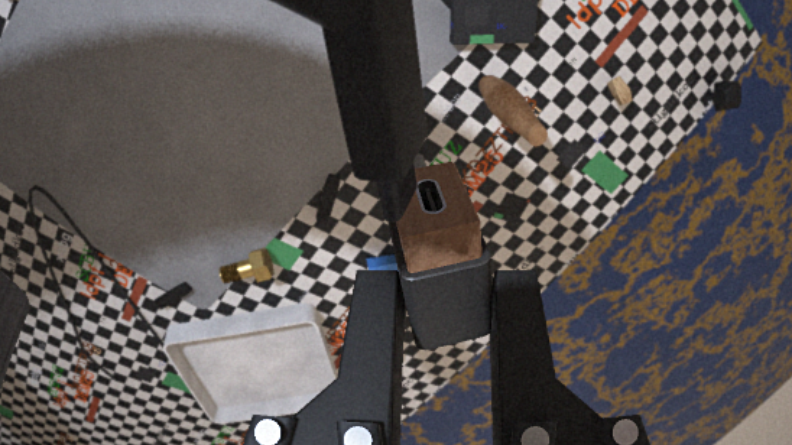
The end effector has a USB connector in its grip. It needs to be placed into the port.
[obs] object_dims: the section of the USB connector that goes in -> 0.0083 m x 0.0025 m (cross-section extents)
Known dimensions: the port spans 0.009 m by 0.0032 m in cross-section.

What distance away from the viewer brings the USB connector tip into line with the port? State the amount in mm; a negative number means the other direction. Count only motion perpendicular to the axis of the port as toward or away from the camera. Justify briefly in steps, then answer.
Tip at (400, 202), port at (430, 195)
Gap along the axis ≈ 13.9 mm
Pushed straight in, it lands at (414, 276)
Its miss has a component of 76.9 px toward the viewer
Scale that way ≈ 4.2 px/mm
Offset = 76.9 / 4.2 = 18.3 mm
So: 18.3
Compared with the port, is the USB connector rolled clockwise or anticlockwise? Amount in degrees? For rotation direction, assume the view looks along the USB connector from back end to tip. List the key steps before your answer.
Across its tip, its midline runs from (391, 201) to (410, 203)
Matched to the port, that would run from (391, 204) to (410, 200)
So it's rolled about 28° clockwise
So: 28° clockwise
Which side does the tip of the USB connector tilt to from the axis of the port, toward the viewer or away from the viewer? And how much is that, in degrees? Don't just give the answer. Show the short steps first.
If it were straight, the USB connector would be seen about 52° from end-on
It's seen about 52° from end-on
Its back end leans 52 - 52 = 0°
So: 0°
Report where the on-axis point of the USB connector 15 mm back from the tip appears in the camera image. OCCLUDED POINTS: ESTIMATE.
(383, 96)
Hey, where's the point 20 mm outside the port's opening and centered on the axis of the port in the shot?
(417, 92)
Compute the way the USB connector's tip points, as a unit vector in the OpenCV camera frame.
[0.08, 0.78, 0.62]
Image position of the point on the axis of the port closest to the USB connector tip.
(421, 126)
